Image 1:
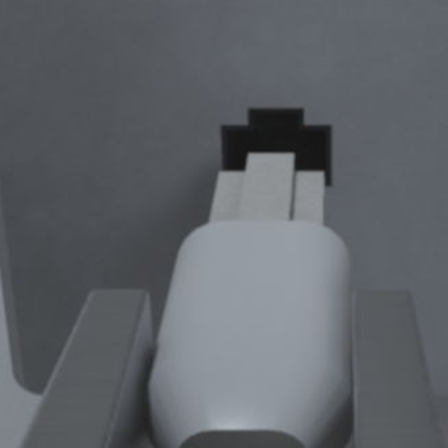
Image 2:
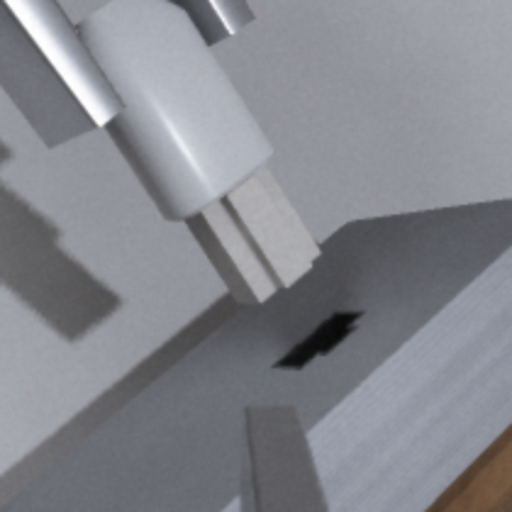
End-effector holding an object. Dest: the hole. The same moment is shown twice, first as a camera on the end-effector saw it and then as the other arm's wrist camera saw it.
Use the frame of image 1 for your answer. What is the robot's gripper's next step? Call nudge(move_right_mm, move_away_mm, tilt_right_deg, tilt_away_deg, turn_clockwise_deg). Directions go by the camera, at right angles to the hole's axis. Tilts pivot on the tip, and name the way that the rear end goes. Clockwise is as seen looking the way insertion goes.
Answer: nudge(0.0, 0.0, 0, 0, 0)

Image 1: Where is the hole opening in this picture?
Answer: [276, 156]

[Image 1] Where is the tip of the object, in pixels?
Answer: [272, 196]

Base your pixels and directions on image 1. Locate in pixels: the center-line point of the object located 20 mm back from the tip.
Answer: [261, 296]

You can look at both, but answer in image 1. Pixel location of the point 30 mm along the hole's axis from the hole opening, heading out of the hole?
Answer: [261, 296]

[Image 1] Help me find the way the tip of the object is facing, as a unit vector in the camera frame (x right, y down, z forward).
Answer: [0.00, -0.38, 0.92]

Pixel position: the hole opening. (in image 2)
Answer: [318, 339]

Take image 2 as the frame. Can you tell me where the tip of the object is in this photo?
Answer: [280, 279]

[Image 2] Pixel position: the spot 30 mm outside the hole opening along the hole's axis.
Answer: [201, 157]

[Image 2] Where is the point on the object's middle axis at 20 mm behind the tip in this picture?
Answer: [201, 157]

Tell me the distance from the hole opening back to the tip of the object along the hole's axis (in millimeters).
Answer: 10.1

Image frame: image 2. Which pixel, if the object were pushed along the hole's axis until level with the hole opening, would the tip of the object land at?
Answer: [318, 339]

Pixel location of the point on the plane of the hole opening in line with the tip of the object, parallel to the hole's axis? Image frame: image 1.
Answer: [276, 156]

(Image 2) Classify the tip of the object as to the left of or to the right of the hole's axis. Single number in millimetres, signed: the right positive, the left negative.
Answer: 0.0
